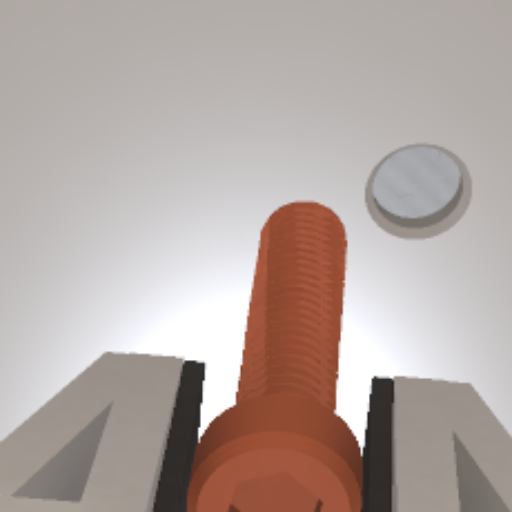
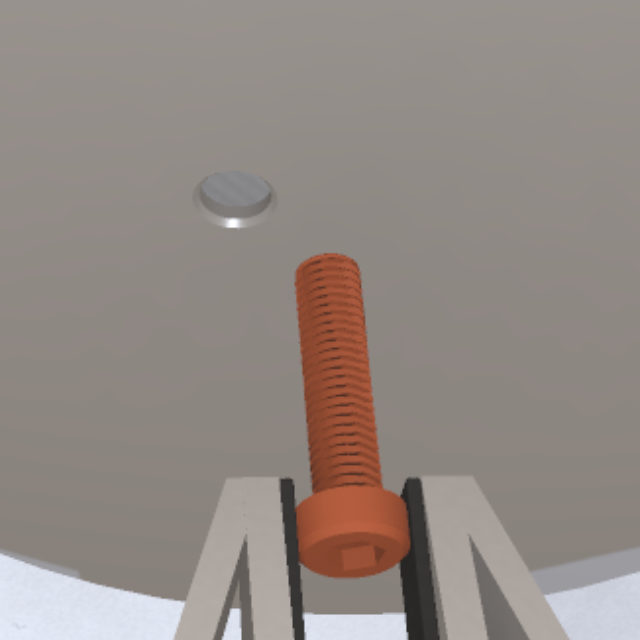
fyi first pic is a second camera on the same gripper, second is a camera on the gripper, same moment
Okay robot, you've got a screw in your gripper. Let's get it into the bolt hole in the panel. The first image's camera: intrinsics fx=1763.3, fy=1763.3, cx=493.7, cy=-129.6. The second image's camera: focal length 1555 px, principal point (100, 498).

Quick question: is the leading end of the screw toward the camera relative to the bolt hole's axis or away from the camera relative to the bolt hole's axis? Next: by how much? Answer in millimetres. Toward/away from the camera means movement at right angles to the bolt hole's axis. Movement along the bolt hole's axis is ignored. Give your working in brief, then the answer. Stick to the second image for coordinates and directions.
The second image: tip at (326, 272), bolt hole at (234, 200)
The first image: tip at (304, 237), bolt hole at (418, 192)
Let g be the gap along the axis, d the offset away from the second image's camera, and s the offset to the right in the second image
s ≈ 7.3 mm
In the second image it looks 4.8 mm out along the axis: 0.75 g + 0.66 d - 0.03 s = 4.8
In the first image it looks 1.0 mm out along the axis: 0.5 g - 0.84 d - 0.23 s = 1.0
Solving: g = 6.2 mm, d = 0.5 mm
Final answer: away, 0.5 mm
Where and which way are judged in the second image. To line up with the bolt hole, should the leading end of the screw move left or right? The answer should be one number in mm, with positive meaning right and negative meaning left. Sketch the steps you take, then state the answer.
Tip at (326, 272), bolt hole at (234, 200)
Gap along the axis ≈ 6.2 mm
Pushed straight in, it lands at (329, 208)
Its miss has a component of 95.2 px right
Scale that way ≈ 13.0 px/mm
Offset = 95.2 / 13.0 = 7.3 mm
Final answer: -7.3
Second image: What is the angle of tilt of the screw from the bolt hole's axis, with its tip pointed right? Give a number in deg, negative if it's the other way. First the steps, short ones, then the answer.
Tip at (326, 272)
20 mm back along its center line: (348, 503)
If it were straight, that would be at (317, 501)
The difference has a component of 31.6 px right
At about 14.66 px/mm, that's 31.6 / 14.66 = 2.2 mm
Its back end leans asin(2.2 / 20) = 6° that way, so its tip points left
Final answer: -6
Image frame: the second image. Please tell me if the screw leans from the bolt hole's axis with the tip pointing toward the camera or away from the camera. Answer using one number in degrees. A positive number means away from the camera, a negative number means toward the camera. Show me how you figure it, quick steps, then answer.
Tip at (326, 272)
20 mm back along its center line: (348, 503)
If it were straight, that would be at (317, 501)
The difference has a component of 1.8 px away from the camera
At about 7.38 px/mm, that's 1.8 / 7.38 = 0.2 mm
Its back end leans asin(0.2 / 20) = 1° that way, so its tip points toward the camera
Final answer: -1
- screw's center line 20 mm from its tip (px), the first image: (279, 455)
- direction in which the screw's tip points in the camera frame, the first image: [-0.05, -0.31, 0.95]
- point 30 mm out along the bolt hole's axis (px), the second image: (206, 538)
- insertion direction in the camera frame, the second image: [0.11, -0.86, 0.50]
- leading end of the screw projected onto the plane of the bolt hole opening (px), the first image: (298, 184)
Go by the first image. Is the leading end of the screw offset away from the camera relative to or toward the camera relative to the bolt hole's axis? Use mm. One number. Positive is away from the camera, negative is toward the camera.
-2.0
